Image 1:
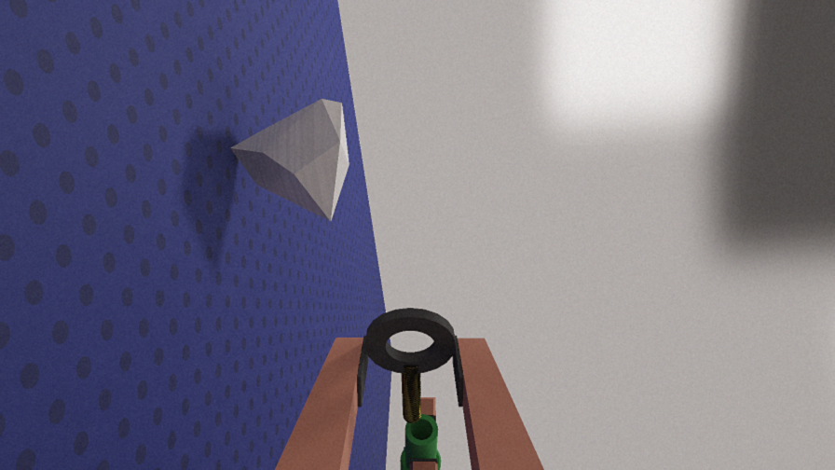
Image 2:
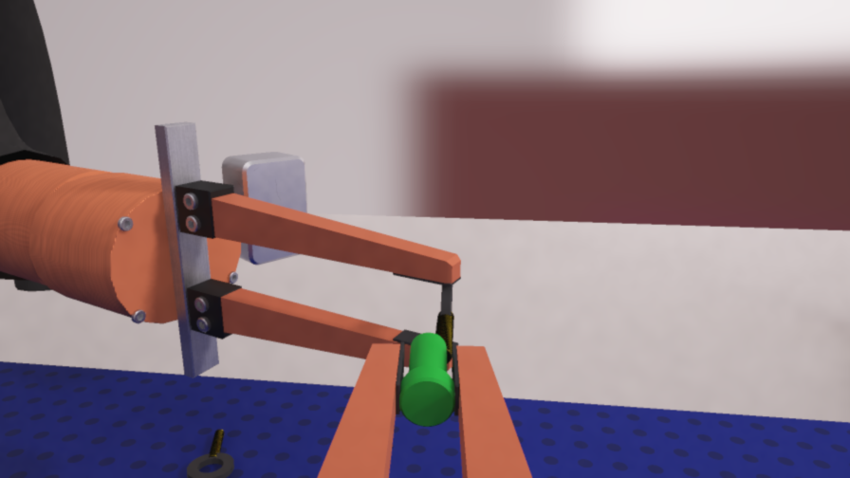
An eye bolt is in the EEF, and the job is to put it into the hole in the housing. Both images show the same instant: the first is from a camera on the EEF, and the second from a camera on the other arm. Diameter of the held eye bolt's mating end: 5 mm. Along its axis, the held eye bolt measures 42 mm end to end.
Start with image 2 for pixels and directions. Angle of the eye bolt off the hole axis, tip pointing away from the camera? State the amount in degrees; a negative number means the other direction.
-1
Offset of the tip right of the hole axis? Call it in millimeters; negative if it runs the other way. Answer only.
+3.4
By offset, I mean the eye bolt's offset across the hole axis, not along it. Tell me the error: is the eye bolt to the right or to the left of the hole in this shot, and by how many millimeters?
To the right, 3.4 millimeters
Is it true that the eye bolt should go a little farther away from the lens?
No
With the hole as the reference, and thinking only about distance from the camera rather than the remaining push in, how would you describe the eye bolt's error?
Further from the camera than the target
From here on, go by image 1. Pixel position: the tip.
(411, 415)
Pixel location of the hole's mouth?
(421, 429)
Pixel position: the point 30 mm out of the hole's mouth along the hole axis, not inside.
(423, 366)
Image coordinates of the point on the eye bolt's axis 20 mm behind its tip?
(411, 371)
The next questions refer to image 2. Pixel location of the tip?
(442, 356)
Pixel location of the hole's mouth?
(428, 348)
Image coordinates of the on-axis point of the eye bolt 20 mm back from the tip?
(445, 323)
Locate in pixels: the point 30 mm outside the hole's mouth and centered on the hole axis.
(429, 300)
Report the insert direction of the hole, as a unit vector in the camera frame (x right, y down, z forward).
[-0.02, 0.30, -0.96]
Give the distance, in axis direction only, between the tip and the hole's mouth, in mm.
0.8
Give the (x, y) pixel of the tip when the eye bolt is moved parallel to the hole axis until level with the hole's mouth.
(442, 358)
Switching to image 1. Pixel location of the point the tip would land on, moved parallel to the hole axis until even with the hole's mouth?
(411, 417)
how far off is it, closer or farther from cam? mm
farther, 3.4 mm
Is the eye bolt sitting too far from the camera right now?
Yes
